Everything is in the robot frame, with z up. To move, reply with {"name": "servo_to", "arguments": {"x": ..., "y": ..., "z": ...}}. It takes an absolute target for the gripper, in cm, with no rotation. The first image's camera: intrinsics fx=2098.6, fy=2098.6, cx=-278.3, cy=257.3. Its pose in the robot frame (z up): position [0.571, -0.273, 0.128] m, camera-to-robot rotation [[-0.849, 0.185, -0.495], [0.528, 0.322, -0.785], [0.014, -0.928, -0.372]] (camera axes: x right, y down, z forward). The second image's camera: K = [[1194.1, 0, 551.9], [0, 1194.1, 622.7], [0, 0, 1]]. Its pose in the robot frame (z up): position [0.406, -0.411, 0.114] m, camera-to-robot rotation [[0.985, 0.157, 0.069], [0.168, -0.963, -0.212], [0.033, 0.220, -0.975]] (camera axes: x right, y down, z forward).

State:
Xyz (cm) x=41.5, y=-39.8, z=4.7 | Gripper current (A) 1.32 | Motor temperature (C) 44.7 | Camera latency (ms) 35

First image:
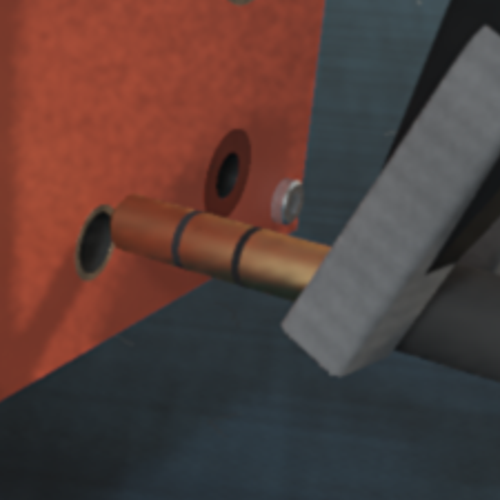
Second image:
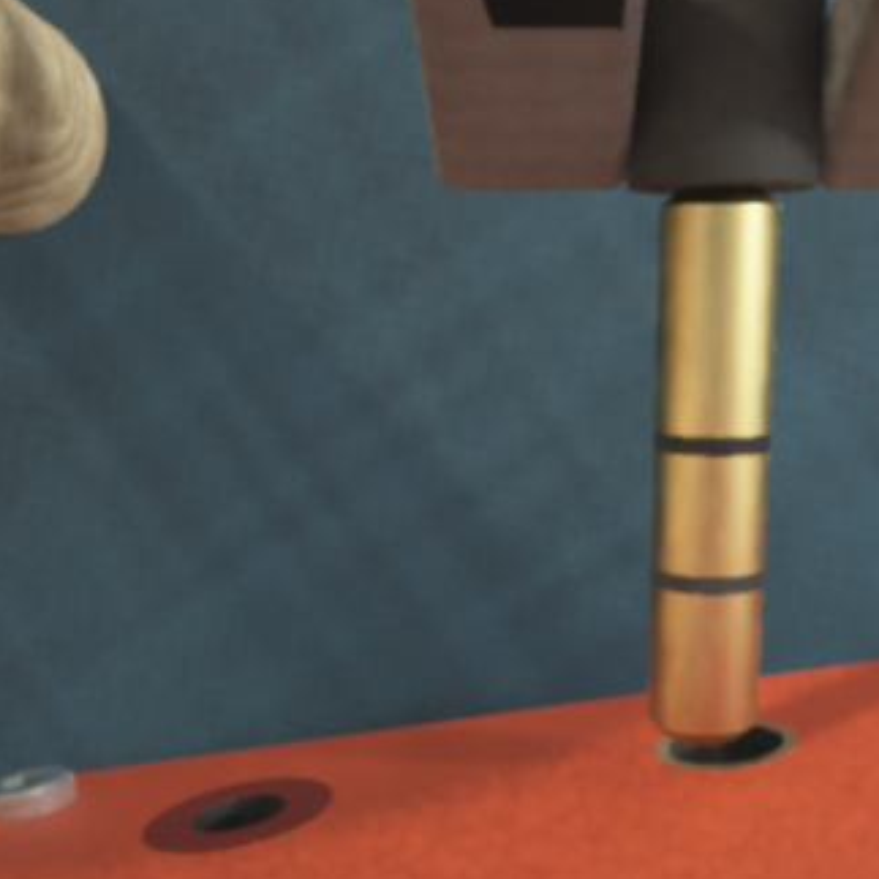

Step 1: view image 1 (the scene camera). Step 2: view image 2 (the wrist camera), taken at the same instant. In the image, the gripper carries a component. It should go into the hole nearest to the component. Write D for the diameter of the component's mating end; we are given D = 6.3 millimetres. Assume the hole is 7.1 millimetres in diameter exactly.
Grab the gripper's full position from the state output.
x=41.5, y=-39.8, z=4.7
